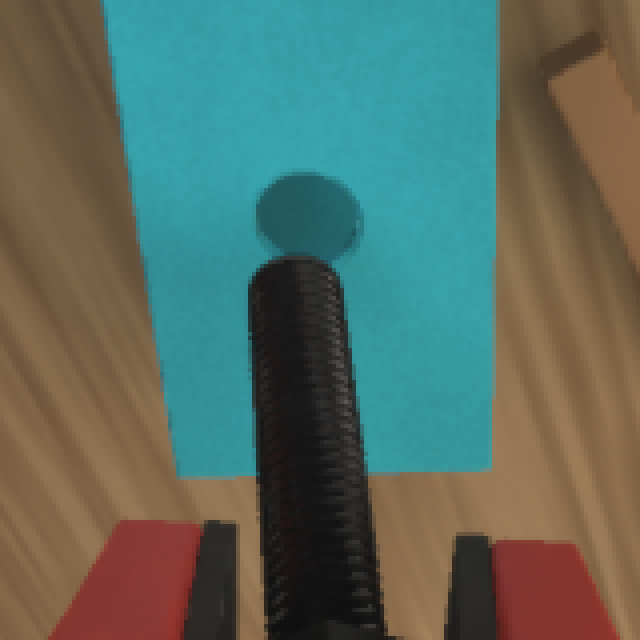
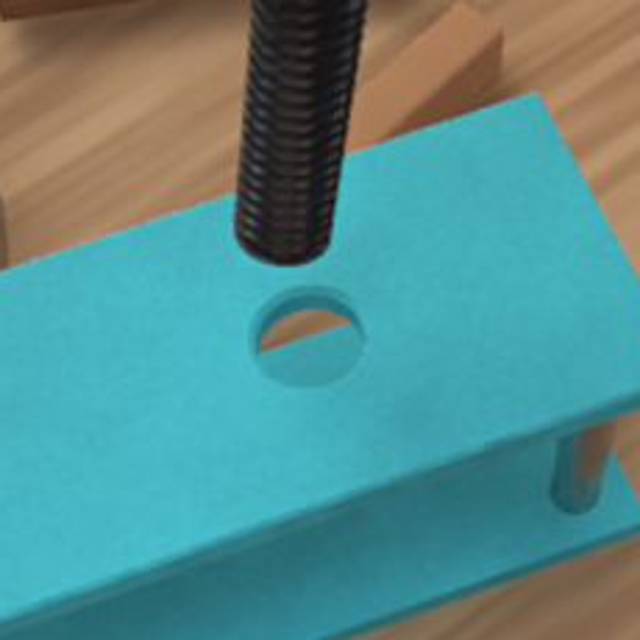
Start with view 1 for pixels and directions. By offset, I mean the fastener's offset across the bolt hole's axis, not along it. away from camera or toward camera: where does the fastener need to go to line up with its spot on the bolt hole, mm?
away from camera, 1.5 mm

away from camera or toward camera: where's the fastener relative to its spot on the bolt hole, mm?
toward camera, 1.5 mm

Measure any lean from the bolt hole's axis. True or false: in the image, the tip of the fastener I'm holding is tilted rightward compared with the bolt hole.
False

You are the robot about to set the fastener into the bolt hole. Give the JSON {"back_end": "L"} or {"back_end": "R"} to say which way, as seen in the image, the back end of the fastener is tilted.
{"back_end": "R"}

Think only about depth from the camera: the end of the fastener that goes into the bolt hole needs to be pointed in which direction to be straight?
Away from the camera

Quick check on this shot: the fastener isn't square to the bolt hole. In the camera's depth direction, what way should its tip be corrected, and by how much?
Away from the camera, 10°

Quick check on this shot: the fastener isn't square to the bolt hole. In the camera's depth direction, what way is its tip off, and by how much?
Toward the camera, 10°
